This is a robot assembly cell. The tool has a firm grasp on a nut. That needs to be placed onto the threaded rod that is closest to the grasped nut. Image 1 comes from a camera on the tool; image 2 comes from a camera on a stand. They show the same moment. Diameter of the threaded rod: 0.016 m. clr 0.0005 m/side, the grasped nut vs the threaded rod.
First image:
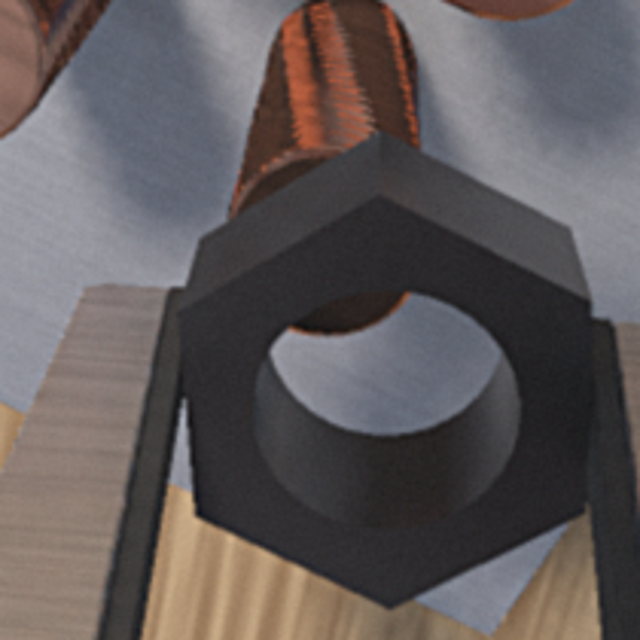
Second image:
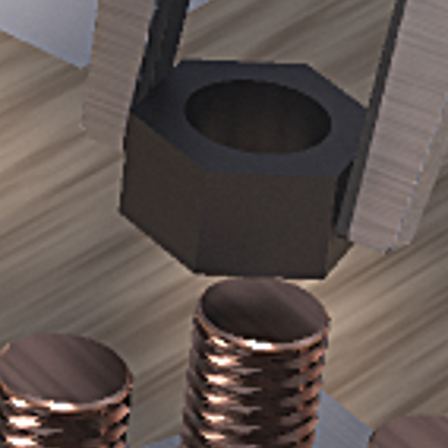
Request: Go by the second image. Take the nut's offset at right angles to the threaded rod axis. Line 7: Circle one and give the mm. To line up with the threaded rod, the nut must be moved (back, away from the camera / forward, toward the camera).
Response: Forward, toward the camera, 4.3 mm
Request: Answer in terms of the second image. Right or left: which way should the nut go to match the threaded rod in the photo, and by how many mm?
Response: Right, 3.2 mm
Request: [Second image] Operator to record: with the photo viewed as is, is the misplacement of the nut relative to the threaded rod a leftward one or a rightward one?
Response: Leftward
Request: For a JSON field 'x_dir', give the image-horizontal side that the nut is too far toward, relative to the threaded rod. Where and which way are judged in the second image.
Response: left
